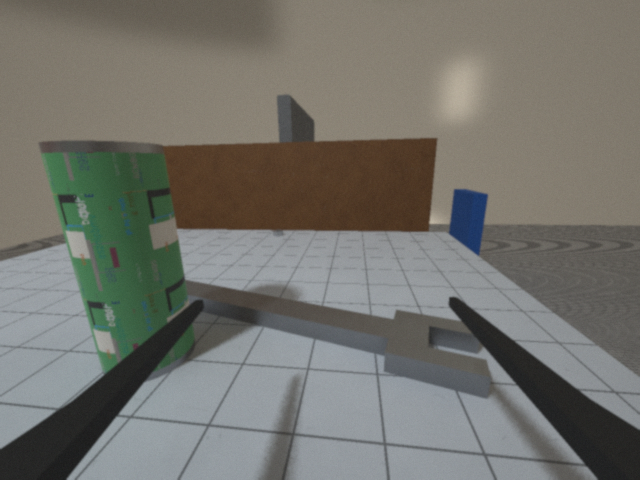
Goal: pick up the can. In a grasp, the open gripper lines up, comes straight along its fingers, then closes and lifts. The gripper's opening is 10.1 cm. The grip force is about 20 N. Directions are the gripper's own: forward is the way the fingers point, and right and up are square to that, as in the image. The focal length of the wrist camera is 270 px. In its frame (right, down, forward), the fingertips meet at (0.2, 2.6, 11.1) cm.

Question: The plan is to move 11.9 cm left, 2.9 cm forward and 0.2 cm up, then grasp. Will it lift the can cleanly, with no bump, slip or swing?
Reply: No.

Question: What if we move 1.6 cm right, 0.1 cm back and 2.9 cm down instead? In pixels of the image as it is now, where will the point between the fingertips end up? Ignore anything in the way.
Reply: (363, 362)

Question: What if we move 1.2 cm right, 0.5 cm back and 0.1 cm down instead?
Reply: (356, 310)

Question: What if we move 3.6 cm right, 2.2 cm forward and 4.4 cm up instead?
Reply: (405, 187)

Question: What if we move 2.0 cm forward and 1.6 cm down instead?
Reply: (325, 312)

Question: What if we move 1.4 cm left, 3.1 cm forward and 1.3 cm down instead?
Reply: (299, 296)

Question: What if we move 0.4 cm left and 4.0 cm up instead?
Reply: (313, 206)

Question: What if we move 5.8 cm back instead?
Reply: (327, 442)
